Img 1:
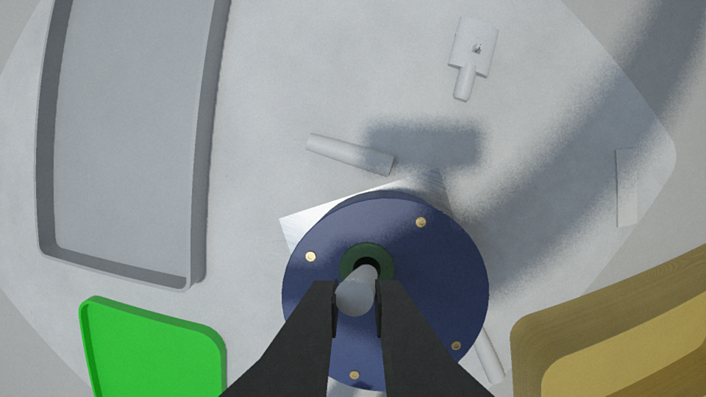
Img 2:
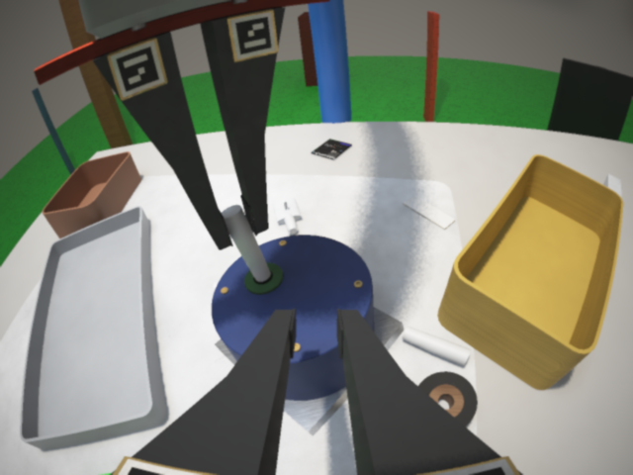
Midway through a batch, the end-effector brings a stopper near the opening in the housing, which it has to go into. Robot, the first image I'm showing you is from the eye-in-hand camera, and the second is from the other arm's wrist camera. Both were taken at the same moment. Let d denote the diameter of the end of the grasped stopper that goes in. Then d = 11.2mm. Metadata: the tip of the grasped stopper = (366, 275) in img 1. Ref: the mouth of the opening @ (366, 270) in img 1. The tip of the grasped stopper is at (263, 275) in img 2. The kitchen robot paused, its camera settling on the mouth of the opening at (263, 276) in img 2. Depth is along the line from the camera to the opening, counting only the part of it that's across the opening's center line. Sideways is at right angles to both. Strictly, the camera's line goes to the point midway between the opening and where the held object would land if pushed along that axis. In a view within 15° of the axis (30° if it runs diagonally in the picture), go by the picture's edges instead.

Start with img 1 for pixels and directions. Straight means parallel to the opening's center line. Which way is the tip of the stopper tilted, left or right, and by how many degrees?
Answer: Right, 4 degrees
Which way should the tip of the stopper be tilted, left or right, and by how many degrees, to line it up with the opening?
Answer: Left, 4 degrees
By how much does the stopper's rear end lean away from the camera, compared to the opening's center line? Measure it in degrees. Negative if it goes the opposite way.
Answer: -7
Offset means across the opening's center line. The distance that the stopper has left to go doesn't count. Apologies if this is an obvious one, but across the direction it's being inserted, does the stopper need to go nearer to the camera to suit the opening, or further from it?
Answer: nearer
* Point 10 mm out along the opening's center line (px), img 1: (366, 276)
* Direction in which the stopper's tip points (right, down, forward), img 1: [0.11, 0.06, 0.99]
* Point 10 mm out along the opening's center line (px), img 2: (258, 264)
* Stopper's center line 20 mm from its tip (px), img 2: (249, 249)
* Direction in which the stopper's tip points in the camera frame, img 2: [0.27, 0.78, 0.57]
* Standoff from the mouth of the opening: 2.3 mm
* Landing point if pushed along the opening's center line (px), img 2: (264, 278)
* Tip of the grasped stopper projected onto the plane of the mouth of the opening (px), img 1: (366, 273)
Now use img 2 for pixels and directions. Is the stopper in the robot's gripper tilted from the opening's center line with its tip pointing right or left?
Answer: Right
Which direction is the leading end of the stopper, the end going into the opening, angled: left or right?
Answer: right
